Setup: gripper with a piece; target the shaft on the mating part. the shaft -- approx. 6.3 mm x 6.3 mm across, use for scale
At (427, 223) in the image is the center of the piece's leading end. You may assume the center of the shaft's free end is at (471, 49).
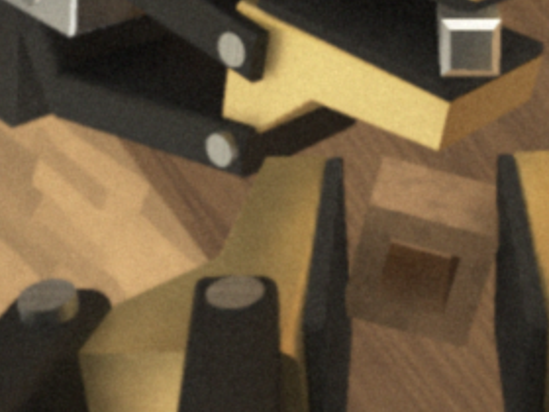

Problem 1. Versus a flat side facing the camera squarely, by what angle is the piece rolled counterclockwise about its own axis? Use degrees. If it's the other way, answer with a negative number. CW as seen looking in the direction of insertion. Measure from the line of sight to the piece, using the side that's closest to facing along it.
-5
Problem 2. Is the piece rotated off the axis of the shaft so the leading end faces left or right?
Right
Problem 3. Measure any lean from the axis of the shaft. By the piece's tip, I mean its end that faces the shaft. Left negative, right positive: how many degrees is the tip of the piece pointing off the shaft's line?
6°
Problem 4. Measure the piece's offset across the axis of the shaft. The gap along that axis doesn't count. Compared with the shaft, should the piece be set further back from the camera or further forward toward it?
Further forward
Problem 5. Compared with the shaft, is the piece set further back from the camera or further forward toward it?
Further back
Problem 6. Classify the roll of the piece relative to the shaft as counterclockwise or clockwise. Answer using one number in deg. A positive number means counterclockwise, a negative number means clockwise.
-14
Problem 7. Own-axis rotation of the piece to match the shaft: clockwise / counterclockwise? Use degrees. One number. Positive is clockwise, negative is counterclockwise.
-14
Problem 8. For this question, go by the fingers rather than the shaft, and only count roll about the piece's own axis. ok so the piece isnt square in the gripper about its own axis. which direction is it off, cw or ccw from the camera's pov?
cw
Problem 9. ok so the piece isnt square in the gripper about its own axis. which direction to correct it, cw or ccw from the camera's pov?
ccw
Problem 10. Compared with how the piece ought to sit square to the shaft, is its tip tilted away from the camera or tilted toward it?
Toward it
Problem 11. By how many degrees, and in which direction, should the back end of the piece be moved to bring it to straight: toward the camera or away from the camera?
2°, toward the camera
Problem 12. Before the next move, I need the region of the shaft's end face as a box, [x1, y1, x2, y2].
[449, 29, 492, 70]
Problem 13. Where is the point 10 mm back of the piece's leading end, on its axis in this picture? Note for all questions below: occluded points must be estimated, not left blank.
(419, 267)
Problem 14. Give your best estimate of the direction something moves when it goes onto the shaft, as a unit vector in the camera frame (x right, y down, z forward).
[0.04, -0.36, 0.93]
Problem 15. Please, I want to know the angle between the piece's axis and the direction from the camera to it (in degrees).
28
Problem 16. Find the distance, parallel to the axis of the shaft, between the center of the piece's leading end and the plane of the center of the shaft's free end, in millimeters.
1.1 mm
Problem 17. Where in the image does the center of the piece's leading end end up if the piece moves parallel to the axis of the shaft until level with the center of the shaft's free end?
(427, 219)
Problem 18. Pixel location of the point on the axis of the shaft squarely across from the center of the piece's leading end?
(471, 52)
